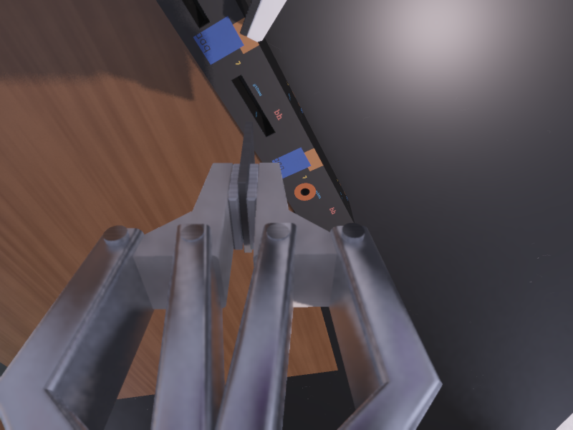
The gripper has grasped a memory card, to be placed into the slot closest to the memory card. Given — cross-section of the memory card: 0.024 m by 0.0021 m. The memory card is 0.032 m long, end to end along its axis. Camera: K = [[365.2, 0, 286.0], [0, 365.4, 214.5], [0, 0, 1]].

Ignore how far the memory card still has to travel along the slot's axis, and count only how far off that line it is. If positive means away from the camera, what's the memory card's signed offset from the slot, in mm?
+1.7 mm
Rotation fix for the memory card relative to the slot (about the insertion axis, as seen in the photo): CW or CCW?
CCW
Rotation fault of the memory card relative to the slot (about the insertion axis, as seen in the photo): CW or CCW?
CW
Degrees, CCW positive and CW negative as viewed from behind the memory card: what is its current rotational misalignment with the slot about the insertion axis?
-27.6°
